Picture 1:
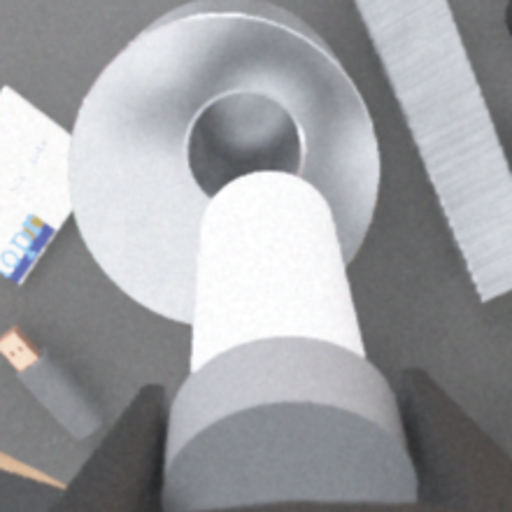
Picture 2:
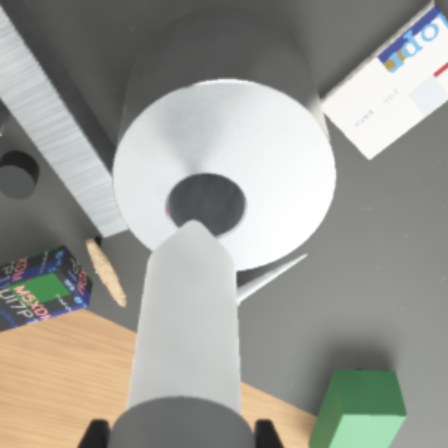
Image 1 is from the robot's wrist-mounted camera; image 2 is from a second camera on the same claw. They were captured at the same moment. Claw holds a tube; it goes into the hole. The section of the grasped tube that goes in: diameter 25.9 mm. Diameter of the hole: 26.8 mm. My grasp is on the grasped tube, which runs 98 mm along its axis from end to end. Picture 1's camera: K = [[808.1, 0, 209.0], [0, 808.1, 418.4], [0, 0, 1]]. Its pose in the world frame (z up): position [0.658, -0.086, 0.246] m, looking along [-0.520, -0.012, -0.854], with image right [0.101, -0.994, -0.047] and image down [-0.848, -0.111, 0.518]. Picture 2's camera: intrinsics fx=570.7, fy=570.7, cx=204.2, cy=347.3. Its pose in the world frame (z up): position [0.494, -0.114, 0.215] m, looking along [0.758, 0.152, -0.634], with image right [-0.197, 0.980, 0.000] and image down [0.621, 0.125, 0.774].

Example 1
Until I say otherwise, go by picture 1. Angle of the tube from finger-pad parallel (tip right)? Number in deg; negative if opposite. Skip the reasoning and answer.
-1
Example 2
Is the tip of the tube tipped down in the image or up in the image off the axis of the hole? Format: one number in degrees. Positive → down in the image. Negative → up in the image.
-7
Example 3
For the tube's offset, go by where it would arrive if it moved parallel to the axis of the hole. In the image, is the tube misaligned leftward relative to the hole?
No
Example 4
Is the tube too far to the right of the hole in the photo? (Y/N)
Y
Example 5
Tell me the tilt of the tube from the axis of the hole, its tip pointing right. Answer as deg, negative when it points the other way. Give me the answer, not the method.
-1
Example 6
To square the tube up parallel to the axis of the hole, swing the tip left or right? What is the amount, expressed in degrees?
Right, 1°
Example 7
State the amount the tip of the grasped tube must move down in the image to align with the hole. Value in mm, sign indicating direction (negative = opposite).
-3.9
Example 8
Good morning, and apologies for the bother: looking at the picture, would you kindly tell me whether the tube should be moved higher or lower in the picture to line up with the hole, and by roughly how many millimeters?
Higher, by 3.9 mm
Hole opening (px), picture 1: [244, 153]
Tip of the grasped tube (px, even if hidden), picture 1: [263, 190]
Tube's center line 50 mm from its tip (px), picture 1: [272, 305]
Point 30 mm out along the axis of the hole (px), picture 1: [242, 189]
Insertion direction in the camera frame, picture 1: [0.05, -0.52, 0.85]
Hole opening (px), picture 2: [206, 208]
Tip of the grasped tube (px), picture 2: [193, 229]
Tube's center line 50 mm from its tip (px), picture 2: [188, 335]
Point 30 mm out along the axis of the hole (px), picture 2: [206, 268]
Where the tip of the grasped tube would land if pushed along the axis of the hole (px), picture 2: [194, 198]
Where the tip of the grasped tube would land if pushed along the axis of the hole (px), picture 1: [262, 171]
